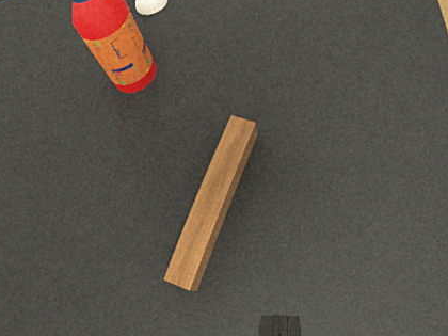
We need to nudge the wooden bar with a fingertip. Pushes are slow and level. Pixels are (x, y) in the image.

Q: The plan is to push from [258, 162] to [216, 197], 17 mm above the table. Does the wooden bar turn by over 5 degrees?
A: Yes
